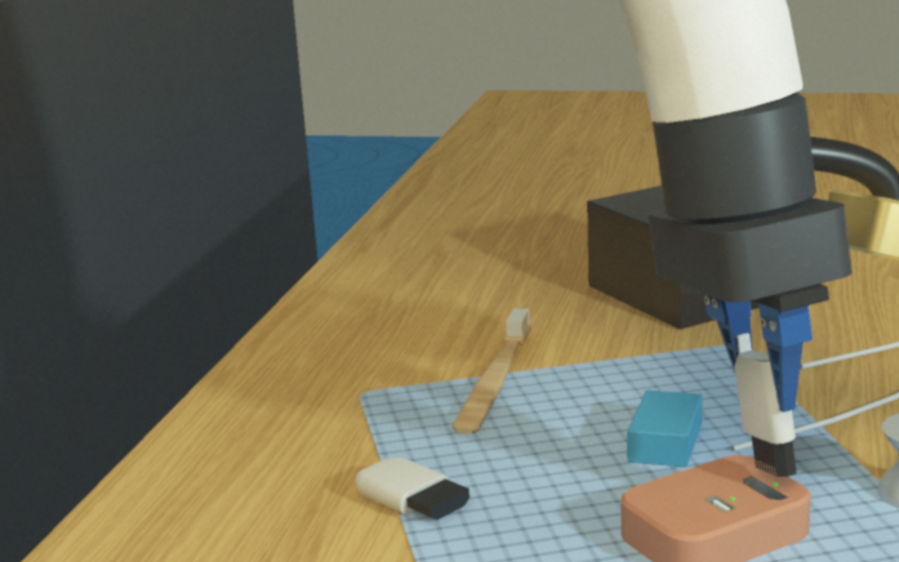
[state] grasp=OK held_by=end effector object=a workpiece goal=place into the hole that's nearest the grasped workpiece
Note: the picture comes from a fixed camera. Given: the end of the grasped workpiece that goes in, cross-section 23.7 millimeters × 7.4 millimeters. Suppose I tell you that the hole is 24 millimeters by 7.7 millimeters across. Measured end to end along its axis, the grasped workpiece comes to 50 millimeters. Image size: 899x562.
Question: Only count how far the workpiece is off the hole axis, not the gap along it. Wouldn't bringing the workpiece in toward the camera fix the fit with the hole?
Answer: Yes
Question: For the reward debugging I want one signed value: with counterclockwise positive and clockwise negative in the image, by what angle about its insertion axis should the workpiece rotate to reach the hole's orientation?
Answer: 6.2°
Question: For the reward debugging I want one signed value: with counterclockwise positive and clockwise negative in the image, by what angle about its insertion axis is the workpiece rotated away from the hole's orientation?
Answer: -6.2°
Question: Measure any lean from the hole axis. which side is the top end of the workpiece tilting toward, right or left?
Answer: left
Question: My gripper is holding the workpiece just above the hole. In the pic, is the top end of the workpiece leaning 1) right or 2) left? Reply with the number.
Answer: 2
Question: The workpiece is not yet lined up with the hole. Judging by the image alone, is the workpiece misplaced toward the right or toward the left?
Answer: Toward the right
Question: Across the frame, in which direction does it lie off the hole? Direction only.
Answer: right
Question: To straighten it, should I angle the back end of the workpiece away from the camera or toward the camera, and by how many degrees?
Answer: Toward the camera, 6.2 degrees
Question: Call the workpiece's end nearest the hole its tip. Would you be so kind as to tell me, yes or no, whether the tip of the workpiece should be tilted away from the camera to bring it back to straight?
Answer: Yes
